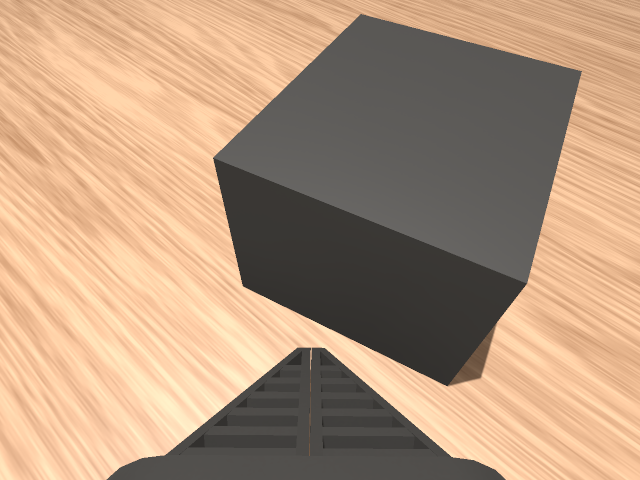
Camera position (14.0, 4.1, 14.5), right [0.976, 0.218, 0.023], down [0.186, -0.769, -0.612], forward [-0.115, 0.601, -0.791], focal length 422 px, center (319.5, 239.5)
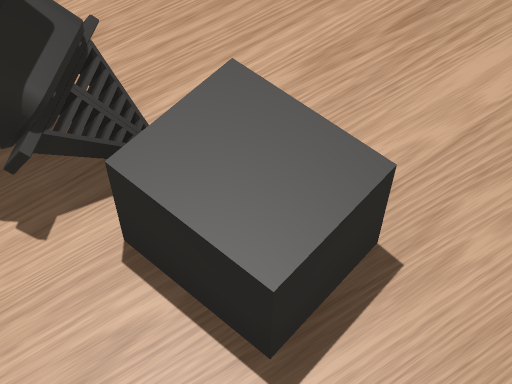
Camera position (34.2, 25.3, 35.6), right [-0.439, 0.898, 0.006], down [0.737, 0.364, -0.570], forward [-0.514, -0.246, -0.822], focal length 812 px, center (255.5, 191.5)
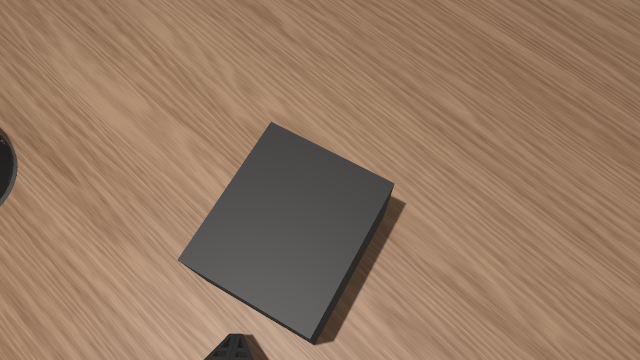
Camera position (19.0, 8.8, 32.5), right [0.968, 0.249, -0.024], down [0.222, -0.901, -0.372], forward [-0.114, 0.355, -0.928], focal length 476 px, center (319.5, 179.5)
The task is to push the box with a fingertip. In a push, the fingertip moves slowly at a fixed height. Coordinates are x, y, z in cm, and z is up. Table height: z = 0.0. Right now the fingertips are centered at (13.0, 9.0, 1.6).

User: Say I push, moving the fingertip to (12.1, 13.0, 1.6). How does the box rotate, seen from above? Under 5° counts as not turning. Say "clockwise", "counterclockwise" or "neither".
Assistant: clockwise
